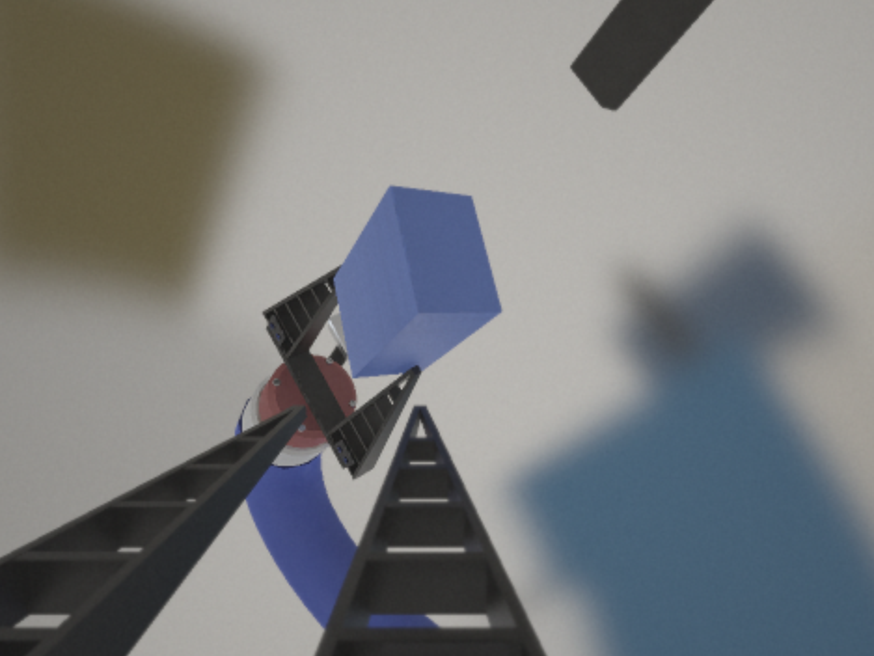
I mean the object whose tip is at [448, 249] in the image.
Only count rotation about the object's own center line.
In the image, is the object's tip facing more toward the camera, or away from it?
Toward
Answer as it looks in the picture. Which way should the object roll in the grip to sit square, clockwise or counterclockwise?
Counterclockwise
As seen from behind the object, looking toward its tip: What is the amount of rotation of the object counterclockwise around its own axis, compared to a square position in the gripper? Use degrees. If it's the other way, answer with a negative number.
19
